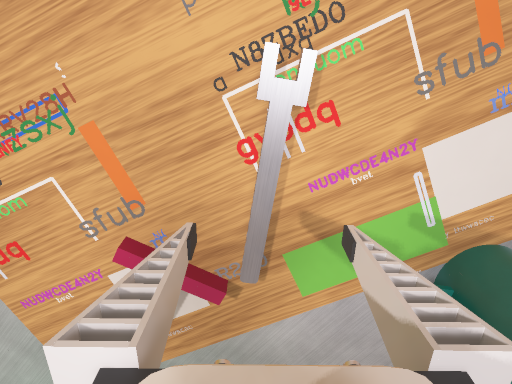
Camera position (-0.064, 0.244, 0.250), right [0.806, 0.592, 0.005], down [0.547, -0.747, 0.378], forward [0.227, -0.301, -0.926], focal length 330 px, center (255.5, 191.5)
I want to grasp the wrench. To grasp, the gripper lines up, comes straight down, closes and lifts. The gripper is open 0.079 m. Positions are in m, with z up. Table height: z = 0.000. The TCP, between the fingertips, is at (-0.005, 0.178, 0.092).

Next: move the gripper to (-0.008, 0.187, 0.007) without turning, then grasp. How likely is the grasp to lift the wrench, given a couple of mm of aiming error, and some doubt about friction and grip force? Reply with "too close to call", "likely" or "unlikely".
too close to call

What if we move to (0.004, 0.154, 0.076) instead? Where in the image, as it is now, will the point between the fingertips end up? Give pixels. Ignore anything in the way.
(255, 255)

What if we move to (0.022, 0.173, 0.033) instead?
(291, 217)

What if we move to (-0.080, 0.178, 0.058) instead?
(164, 138)

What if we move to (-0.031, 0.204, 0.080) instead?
(259, 162)
